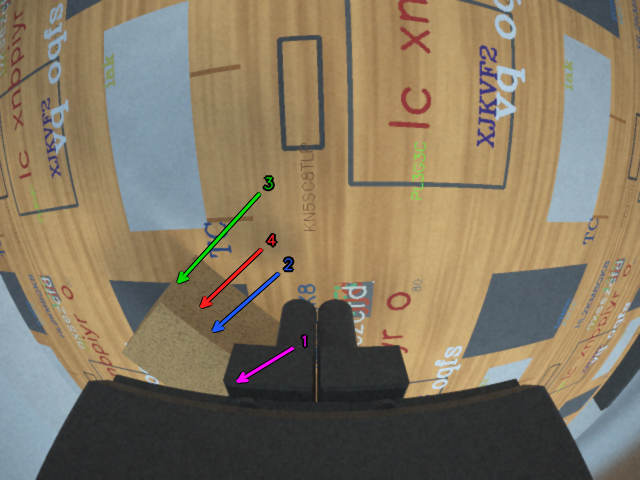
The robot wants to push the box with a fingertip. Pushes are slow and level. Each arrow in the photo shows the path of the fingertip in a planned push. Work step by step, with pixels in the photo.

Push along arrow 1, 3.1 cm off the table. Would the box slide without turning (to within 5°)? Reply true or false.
Center of mass: (206, 344)
Path: (292, 348) to (238, 381)
Looking along the push, its line passes 2.1 cm left of the center of mass.
Pushing on the left turns it clockwise.
Answer: false
